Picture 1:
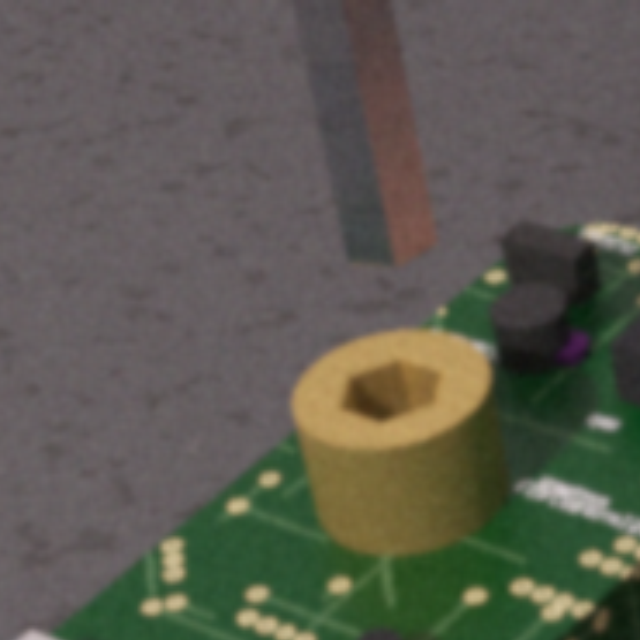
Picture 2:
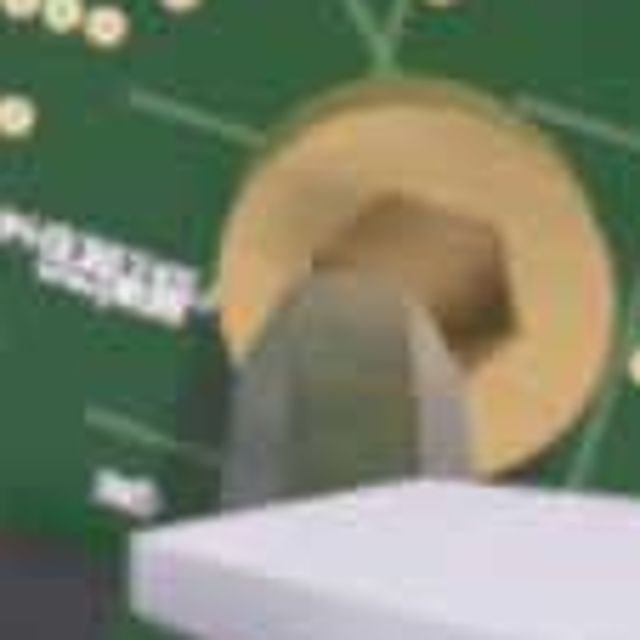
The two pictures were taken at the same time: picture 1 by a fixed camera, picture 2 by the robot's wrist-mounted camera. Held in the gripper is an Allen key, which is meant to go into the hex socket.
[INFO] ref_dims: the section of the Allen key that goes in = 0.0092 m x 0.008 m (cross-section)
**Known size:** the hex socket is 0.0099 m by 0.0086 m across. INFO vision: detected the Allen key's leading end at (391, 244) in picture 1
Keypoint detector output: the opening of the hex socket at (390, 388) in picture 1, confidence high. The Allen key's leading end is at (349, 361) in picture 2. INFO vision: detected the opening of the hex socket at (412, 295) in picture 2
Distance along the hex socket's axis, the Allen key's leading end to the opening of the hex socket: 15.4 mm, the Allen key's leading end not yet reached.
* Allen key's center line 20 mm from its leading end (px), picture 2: (350, 468)
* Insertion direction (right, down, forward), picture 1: [0.17, 0.72, 0.67]

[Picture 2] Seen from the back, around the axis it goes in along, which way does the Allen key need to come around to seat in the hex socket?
Clockwise

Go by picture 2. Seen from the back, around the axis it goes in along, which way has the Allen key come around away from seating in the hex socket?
Counterclockwise
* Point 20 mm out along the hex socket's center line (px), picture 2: (421, 383)
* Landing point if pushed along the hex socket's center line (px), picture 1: (421, 389)

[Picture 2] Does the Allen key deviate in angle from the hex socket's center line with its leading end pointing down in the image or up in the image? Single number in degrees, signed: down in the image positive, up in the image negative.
0
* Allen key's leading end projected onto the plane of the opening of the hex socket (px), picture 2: (349, 295)

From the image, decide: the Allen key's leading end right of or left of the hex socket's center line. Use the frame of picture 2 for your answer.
Left
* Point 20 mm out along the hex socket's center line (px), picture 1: (350, 198)
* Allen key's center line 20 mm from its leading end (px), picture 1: (349, 39)

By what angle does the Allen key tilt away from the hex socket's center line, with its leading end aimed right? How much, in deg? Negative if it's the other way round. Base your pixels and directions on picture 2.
0

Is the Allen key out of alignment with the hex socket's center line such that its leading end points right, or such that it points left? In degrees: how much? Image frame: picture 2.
0 deg

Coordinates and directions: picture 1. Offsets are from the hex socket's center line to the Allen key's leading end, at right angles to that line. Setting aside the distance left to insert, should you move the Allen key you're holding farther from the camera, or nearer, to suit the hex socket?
Farther
